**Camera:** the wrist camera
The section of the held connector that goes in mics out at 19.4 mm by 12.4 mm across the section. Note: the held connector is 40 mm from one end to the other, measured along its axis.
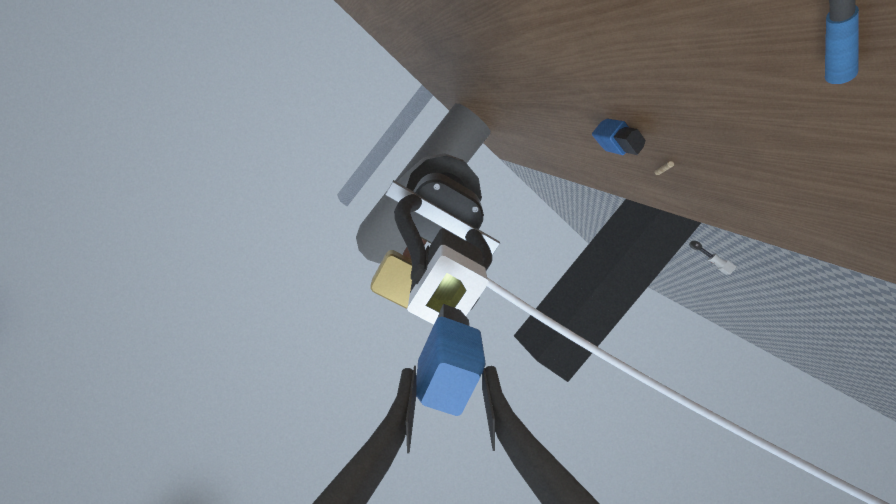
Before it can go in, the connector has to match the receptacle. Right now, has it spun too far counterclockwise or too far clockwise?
counterclockwise

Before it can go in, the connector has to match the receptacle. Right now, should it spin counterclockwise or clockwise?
clockwise
